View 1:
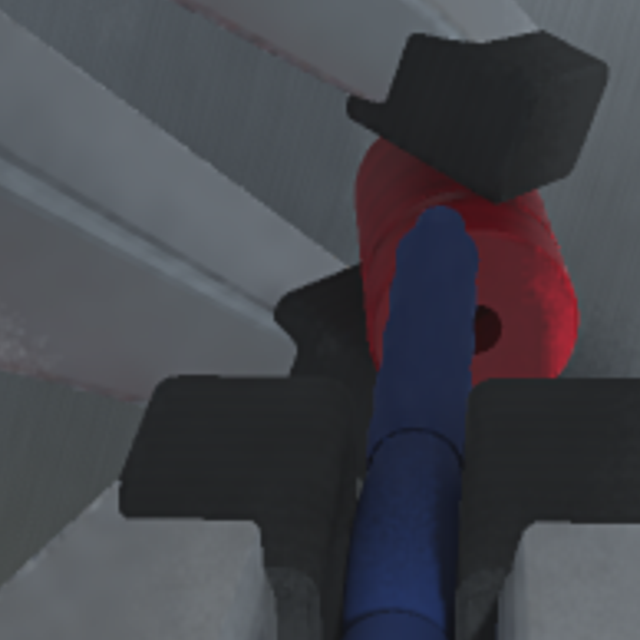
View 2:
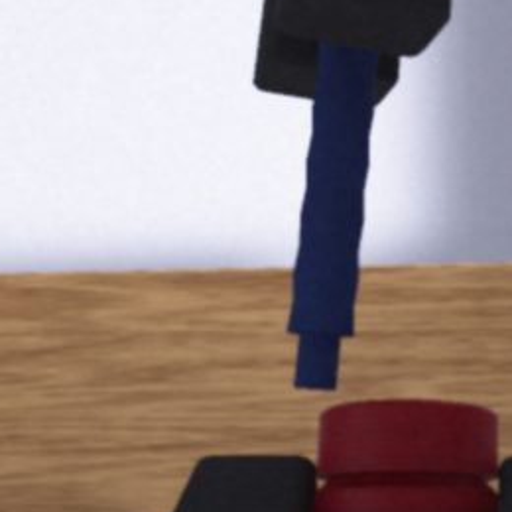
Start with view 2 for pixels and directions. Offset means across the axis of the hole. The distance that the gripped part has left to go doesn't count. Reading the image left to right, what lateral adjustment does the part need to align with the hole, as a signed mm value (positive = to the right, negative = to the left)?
+8 mm
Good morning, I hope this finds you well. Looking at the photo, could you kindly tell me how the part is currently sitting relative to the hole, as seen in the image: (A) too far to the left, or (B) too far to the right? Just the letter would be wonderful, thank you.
A
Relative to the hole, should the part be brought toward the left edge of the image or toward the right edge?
It should be brought toward the right edge.
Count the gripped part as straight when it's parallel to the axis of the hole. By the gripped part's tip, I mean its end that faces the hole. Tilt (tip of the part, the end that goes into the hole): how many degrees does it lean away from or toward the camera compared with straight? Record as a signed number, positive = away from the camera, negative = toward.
8°
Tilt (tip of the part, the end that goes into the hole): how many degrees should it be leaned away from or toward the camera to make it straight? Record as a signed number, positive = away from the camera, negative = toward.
-8°
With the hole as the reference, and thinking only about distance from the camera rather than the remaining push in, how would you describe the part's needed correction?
Further from the camera
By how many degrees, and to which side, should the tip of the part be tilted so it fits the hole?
2° to the right
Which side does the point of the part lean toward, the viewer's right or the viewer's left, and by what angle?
The viewer's left, 2°
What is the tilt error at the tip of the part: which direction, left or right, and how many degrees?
Left, 2°
